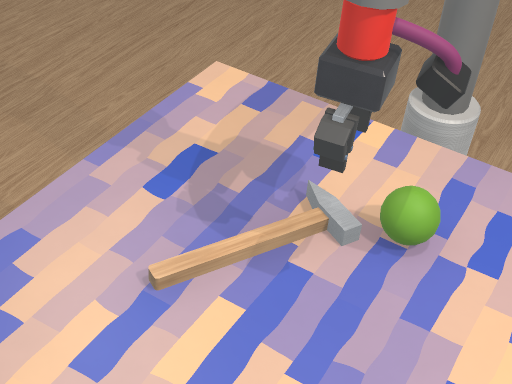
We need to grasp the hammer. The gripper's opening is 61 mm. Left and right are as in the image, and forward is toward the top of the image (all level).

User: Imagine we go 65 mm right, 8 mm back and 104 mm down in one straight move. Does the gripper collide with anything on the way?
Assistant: Yes
